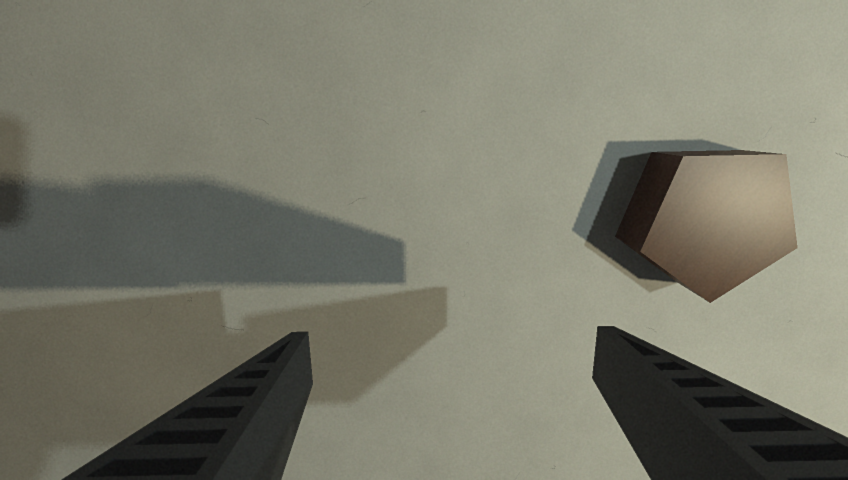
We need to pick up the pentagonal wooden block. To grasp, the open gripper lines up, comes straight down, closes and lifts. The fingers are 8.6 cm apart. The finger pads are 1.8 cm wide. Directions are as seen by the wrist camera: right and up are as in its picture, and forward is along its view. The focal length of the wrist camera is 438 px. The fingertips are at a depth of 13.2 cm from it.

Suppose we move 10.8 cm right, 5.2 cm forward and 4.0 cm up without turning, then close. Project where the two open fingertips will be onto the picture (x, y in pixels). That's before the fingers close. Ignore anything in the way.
(599, 229) and (802, 225)

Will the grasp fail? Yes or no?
No

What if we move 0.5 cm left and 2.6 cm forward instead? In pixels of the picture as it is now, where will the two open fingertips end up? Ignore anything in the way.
(315, 338) and (552, 334)

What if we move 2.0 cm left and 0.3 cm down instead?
(243, 366) and (527, 360)

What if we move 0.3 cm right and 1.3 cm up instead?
(321, 313) and (605, 308)

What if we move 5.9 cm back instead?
(219, 452) and (729, 441)

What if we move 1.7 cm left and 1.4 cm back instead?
(234, 371) and (551, 365)

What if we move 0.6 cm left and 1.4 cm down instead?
(289, 403) and (573, 397)

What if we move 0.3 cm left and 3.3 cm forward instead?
(325, 334) and (553, 330)
